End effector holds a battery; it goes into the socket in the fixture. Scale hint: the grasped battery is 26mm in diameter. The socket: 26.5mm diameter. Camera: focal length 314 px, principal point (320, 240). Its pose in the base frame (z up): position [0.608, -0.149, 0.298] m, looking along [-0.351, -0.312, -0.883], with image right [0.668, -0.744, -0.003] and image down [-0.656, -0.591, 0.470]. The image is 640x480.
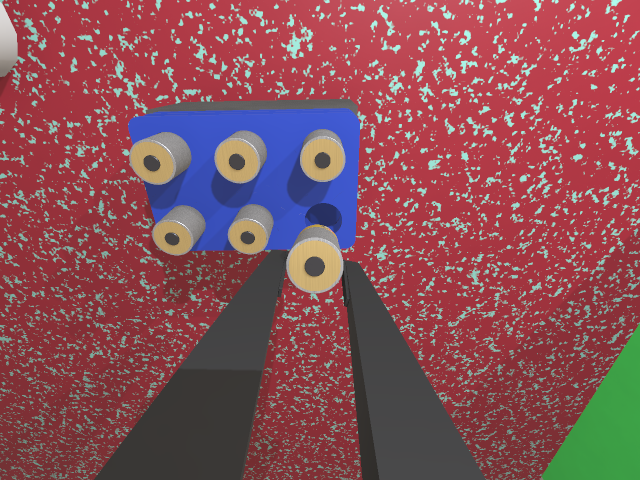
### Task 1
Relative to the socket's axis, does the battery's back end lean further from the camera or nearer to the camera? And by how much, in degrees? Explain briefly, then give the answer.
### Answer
Tip at (317, 245)
50 mm back along its center line: (314, 266)
If it were straight, that would be at (315, 298)
The difference has a component of 28.5 px nearer to the camera
At about 1.79 px/mm, that's 28.5 / 1.79 = 15.9 mm
Its back end leans asin(15.9 / 50) = 19° that way, so its tip points further from the camera
=> Nearer, 19°

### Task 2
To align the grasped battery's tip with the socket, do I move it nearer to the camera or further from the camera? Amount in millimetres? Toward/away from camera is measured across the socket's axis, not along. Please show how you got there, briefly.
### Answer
Tip at (317, 245), socket at (323, 220)
Gap along the axis ≈ 36.1 mm
Pushed straight in, it lands at (317, 221)
Its miss has a component of 0.5 px further from the camera
Scale that way ≈ 1.29 px/mm
Offset = 0.5 / 1.29 = 0.4 mm
=> Nearer, 0.4 mm

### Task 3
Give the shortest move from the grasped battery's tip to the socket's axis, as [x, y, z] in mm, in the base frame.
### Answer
[3.0, -2.8, 0.0]

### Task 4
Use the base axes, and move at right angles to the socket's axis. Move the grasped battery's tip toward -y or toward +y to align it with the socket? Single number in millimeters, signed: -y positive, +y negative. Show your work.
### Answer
Move to the right ≈ 4.1 mm, along [0.67, -0.74, 0.00]
Move further from the camera ≈ -0.4 mm, along [-0.74, -0.67, 0.00]
y: 4.1 × -0.74 + -0.4 × -0.67 = -2.8 mm
=> +2.8

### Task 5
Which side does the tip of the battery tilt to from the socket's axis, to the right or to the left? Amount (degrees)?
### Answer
Right, 1°

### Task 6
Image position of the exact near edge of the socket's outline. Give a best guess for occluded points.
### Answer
(323, 203)

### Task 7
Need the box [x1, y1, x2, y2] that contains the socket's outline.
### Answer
[304, 203, 341, 237]

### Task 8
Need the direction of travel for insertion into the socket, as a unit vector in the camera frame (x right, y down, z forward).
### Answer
[0.00, -0.47, 0.88]

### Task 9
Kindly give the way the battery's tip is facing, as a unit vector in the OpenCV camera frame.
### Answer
[0.01, -0.16, 0.99]
